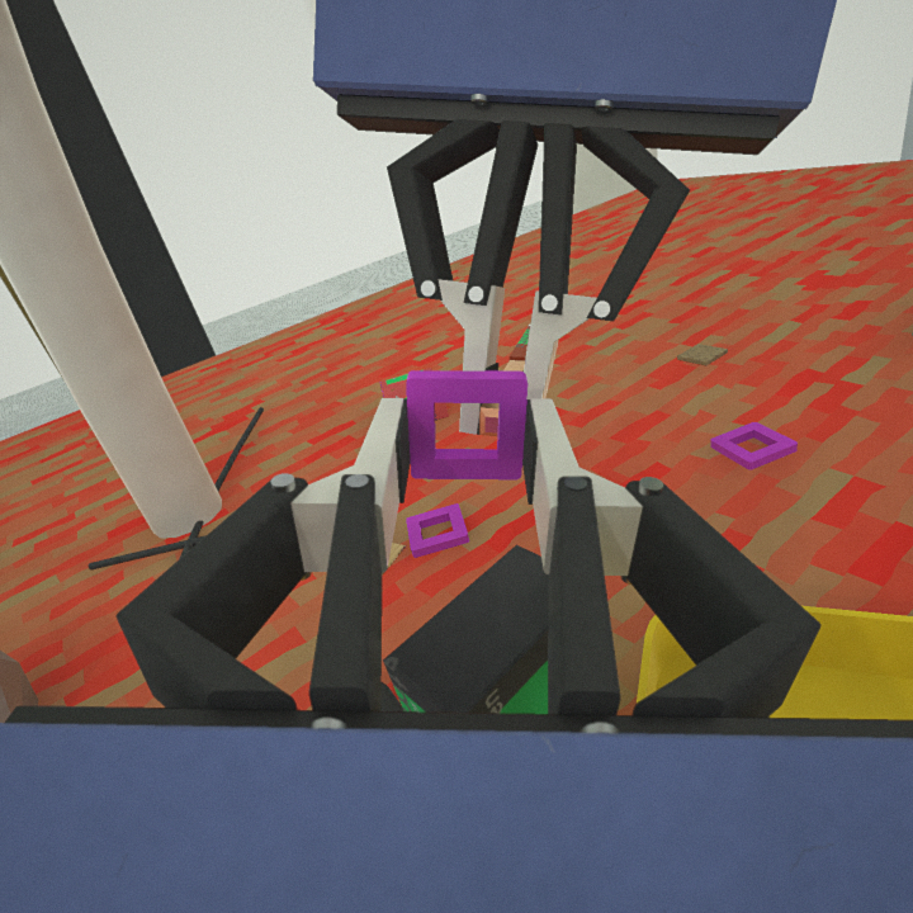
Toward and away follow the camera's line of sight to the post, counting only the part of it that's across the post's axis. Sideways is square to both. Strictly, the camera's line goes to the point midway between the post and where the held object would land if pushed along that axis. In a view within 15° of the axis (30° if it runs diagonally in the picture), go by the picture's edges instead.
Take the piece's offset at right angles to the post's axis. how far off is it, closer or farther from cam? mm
closer, 3.5 mm
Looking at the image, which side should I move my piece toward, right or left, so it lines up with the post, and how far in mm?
Right, 7.1 mm
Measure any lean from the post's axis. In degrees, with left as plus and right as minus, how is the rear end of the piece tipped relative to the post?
-15.1°
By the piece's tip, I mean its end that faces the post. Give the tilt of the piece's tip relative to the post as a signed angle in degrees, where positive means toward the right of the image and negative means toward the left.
-15.1°
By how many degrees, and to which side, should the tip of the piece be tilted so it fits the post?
15.1° to the right
